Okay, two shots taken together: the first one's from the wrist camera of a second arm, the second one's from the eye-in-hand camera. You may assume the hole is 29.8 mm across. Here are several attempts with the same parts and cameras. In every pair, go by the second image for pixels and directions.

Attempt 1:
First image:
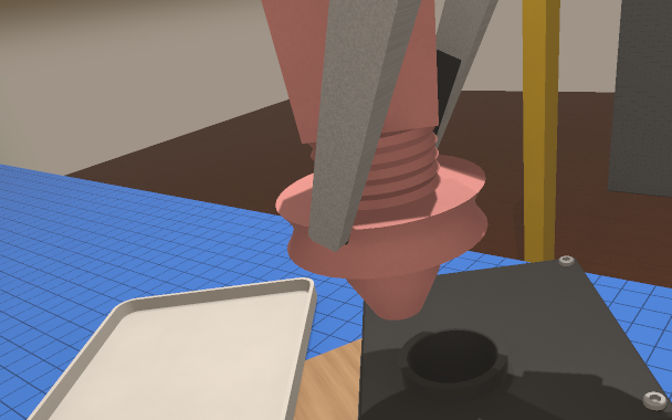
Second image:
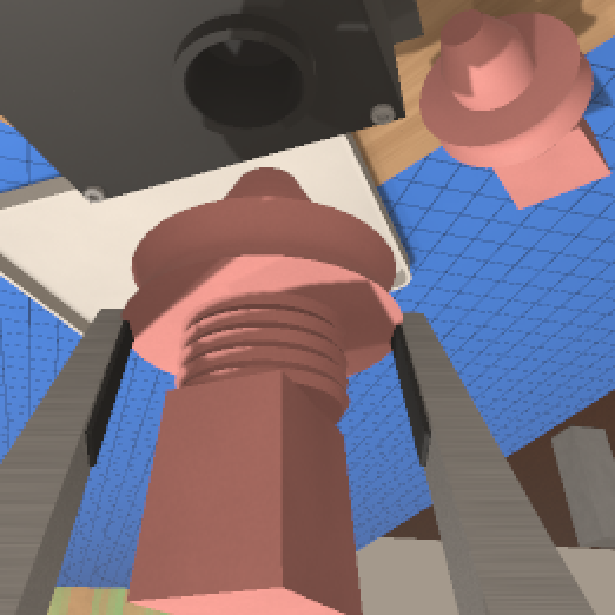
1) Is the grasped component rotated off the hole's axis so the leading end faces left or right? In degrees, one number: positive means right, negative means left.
0
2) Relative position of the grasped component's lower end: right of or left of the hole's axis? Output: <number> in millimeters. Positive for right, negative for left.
7
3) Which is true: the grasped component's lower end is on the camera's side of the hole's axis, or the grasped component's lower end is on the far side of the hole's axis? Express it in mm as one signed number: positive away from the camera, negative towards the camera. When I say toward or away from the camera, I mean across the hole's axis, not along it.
14
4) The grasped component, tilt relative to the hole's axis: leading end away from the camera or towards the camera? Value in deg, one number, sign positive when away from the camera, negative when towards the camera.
0
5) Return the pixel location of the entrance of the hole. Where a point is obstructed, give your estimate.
(244, 88)
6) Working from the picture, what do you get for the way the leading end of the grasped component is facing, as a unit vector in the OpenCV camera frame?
[-0.02, -0.74, 0.67]

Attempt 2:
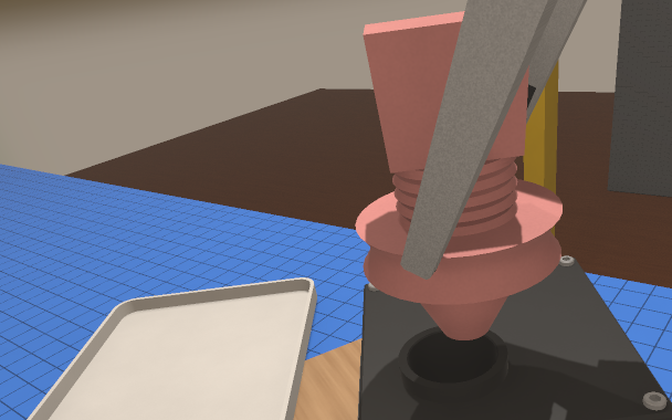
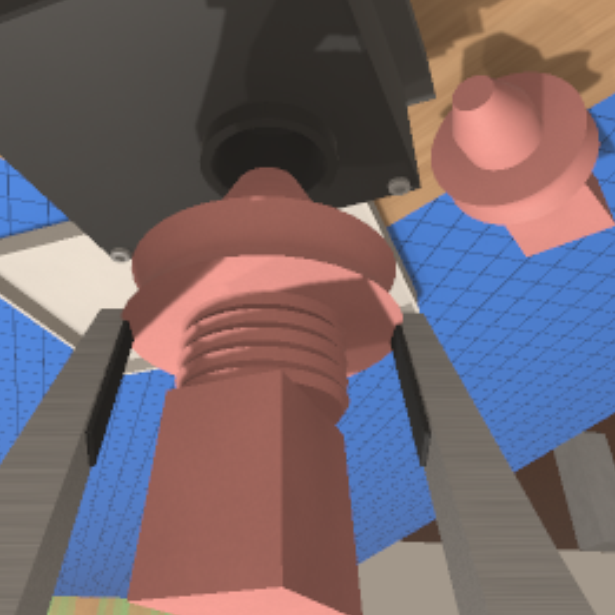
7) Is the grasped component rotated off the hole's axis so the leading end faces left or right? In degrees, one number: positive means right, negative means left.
0
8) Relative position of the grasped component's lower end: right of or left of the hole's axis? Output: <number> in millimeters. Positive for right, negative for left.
0
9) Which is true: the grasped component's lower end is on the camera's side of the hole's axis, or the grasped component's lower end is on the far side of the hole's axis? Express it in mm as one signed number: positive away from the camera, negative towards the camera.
-5
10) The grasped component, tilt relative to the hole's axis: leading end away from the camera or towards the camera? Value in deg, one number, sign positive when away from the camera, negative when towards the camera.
0
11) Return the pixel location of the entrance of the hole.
(269, 167)
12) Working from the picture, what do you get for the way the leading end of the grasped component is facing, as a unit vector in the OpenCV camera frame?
[-0.02, -0.74, 0.67]

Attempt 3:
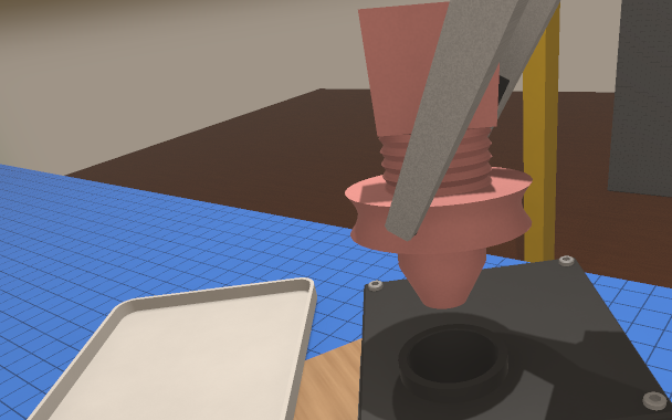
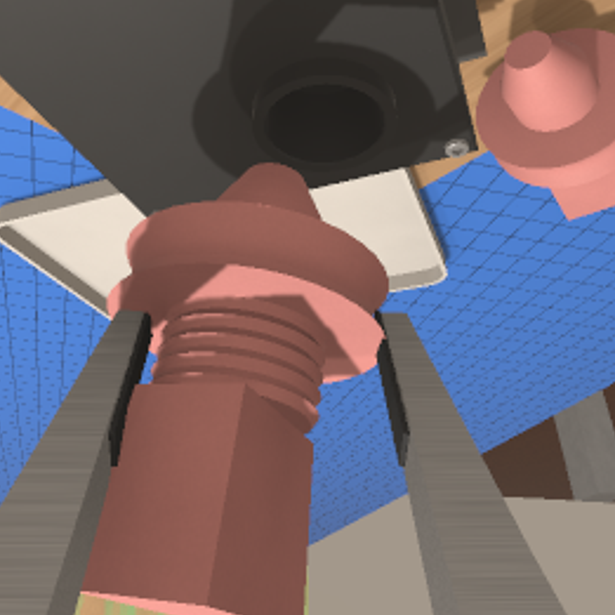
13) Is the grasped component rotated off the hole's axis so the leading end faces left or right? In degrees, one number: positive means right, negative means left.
8
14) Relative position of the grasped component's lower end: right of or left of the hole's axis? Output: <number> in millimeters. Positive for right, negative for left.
-13
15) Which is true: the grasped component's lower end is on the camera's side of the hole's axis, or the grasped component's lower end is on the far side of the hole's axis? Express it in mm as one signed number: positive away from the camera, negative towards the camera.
5
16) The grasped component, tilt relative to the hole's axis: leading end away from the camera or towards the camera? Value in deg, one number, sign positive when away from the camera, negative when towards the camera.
0
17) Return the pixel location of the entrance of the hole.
(324, 127)
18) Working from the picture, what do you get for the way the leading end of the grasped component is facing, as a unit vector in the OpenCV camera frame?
[0.12, -0.78, 0.62]

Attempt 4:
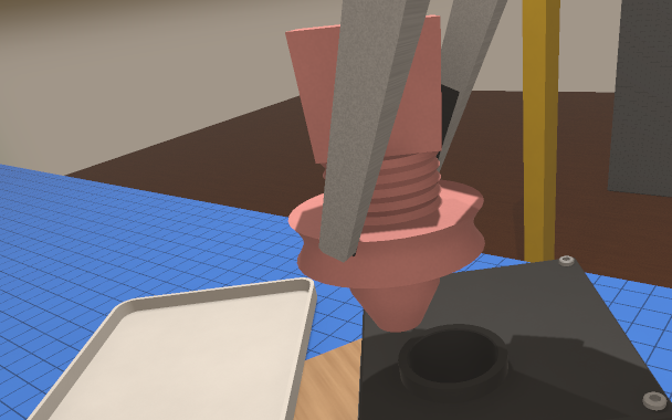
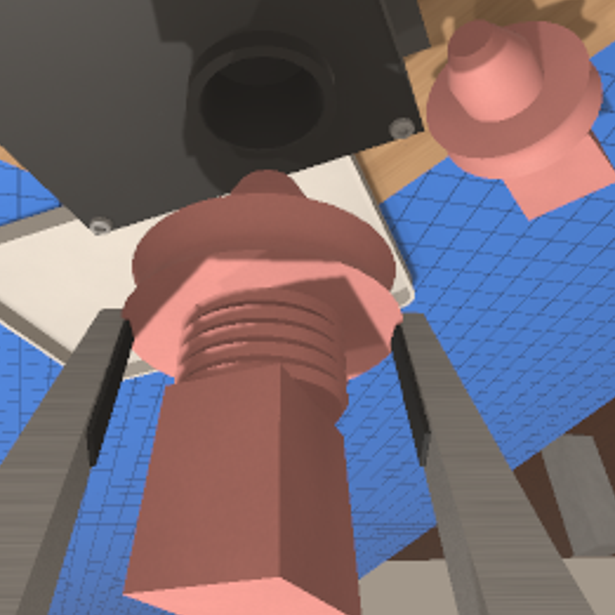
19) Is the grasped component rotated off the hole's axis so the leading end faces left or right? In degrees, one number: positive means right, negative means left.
4
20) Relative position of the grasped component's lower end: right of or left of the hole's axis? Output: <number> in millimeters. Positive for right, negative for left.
0
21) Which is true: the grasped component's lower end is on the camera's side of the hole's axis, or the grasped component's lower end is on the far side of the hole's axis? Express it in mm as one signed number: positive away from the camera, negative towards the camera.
17
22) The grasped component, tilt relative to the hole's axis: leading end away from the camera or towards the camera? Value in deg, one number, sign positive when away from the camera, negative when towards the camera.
0
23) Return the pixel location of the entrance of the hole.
(262, 107)
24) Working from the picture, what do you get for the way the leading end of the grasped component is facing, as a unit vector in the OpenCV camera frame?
[-0.02, -0.71, 0.70]
